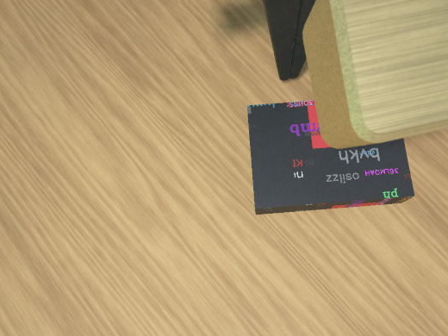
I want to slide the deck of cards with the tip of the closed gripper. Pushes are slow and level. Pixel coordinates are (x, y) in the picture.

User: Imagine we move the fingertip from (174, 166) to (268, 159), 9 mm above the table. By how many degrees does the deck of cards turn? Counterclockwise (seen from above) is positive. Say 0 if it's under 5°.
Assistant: 0
